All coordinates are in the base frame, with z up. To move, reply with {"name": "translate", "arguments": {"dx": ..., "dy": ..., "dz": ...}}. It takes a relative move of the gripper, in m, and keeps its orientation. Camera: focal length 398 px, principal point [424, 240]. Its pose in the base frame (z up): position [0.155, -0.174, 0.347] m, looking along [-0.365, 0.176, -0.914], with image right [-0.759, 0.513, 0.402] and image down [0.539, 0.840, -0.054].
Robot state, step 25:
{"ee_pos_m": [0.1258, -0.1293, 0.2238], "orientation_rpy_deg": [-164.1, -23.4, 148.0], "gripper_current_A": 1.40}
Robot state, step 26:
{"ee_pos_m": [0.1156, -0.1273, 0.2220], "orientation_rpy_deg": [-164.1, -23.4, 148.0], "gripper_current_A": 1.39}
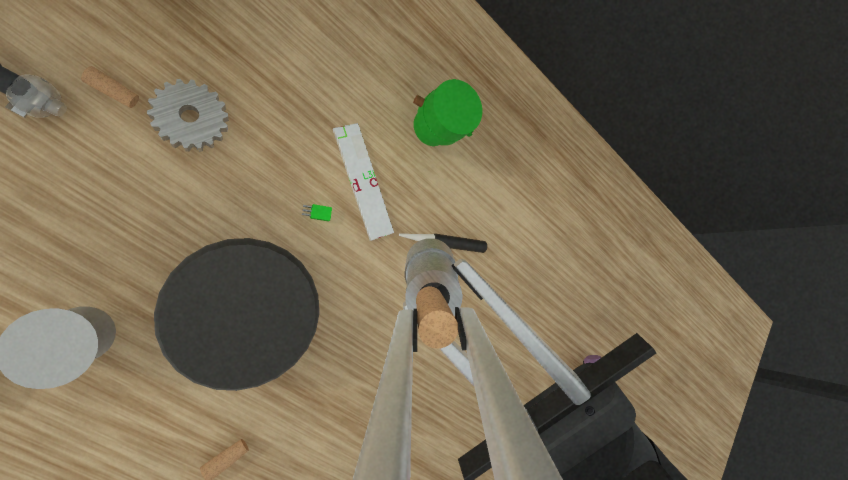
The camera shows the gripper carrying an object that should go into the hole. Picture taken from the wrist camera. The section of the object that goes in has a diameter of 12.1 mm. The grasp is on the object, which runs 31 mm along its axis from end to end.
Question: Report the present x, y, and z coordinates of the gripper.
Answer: [0.1156, -0.1273, 0.2220]
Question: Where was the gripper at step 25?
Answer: [0.1258, -0.1293, 0.2238]
